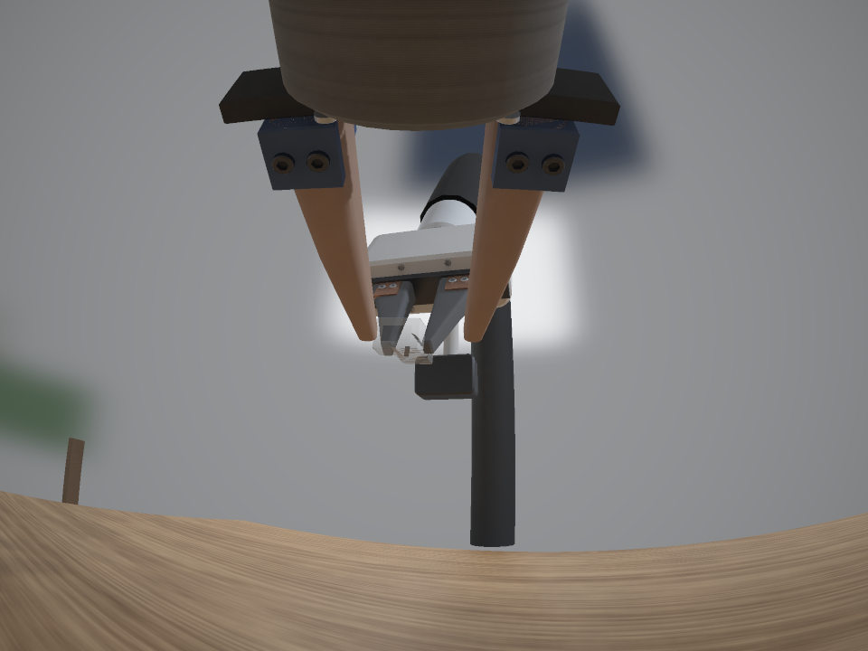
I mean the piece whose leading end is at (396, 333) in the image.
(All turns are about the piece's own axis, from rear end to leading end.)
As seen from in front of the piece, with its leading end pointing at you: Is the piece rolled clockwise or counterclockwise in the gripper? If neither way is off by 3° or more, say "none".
clockwise
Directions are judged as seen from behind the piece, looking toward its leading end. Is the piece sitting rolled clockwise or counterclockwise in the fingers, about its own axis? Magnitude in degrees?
counterclockwise, 4°
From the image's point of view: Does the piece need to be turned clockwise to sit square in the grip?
no
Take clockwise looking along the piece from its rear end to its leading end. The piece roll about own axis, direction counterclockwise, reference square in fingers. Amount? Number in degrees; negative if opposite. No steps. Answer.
4
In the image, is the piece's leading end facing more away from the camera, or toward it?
toward
